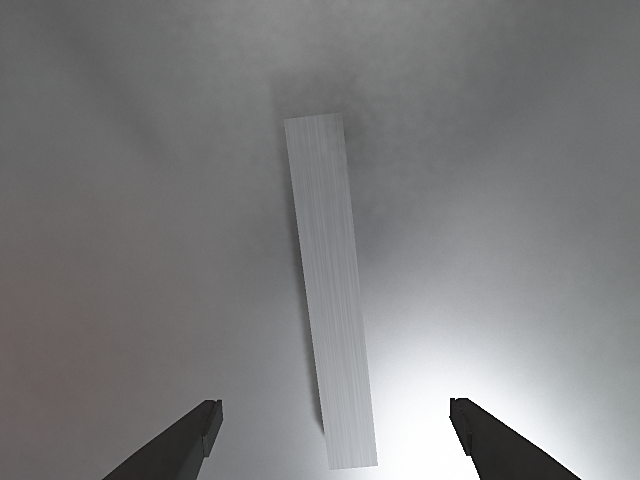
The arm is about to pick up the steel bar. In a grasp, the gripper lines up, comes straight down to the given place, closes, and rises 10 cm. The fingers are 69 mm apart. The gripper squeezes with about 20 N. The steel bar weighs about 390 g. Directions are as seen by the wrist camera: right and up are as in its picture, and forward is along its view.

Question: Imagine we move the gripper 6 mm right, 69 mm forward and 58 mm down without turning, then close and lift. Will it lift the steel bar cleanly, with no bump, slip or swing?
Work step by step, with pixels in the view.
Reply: Open fingertips: (267, 477) and (417, 476)
Their height above the table: 8 mm
Way in: clear.
Between the pads: nothing. They close 6 mm to the side of it.
Answer: No.

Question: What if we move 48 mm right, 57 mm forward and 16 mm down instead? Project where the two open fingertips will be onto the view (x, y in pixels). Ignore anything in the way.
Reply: (361, 396) and (521, 394)

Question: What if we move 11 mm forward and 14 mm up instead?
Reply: (230, 355) and (439, 352)
